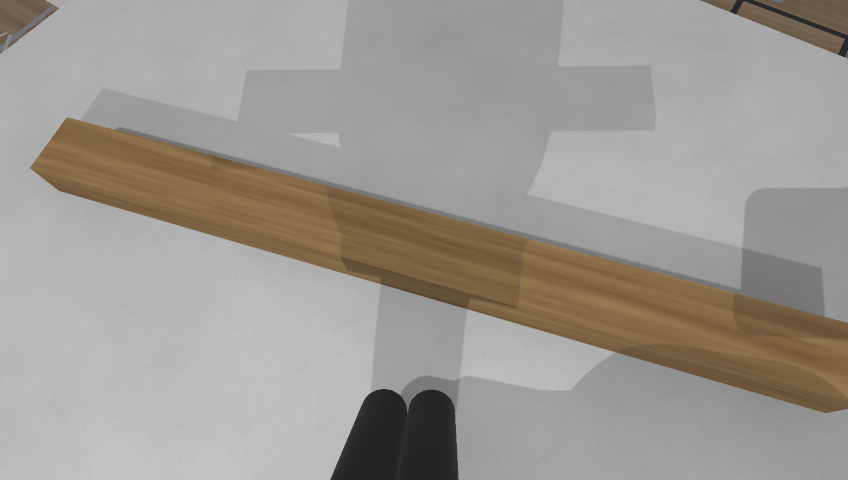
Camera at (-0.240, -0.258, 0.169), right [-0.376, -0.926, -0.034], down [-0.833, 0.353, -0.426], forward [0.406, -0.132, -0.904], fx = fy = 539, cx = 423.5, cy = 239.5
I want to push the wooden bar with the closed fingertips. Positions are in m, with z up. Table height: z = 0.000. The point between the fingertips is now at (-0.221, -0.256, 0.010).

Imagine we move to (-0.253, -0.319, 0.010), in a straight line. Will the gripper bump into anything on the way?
No.
